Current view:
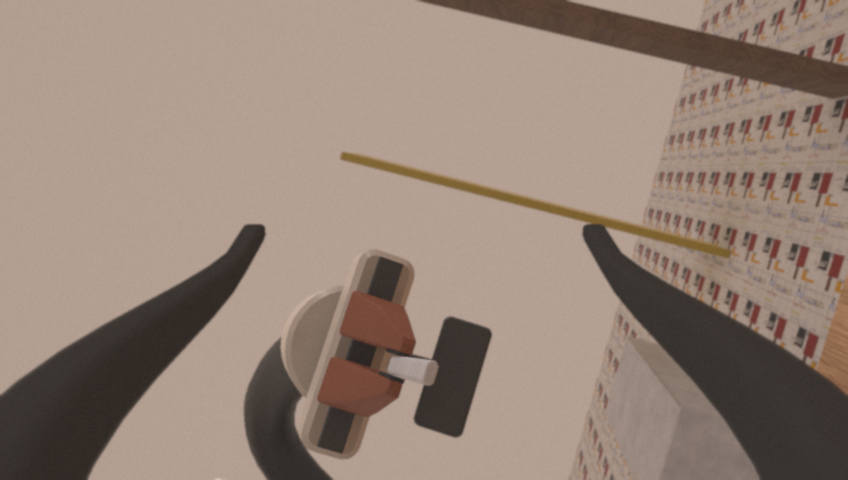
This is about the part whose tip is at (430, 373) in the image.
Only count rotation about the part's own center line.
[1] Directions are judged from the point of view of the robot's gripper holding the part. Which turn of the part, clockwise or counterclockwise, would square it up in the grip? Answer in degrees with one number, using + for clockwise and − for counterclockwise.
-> 0
